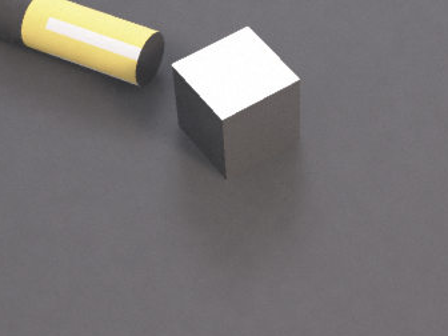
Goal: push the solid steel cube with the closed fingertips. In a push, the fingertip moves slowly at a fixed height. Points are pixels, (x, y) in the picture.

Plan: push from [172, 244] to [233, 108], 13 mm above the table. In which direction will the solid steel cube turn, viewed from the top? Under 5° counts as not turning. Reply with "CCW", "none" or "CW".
CCW
